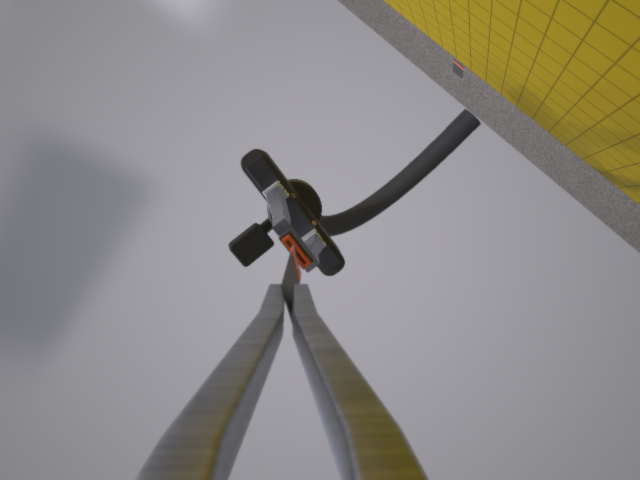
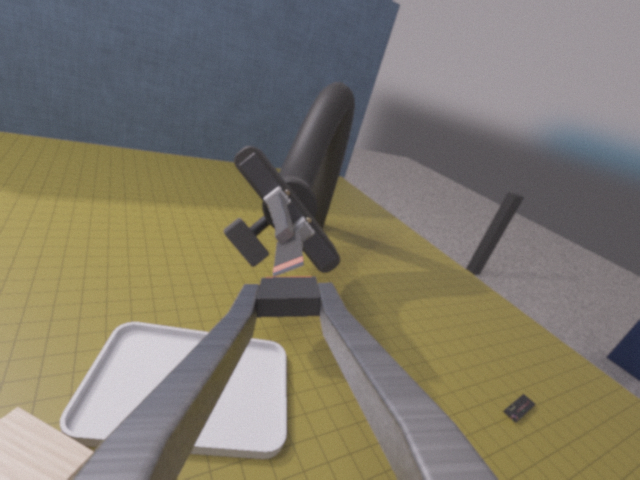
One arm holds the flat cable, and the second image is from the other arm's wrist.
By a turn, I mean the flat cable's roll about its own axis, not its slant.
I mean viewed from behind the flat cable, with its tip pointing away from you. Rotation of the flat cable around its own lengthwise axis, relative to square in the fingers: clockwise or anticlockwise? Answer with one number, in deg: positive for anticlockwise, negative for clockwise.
15

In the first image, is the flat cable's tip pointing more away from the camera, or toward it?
away
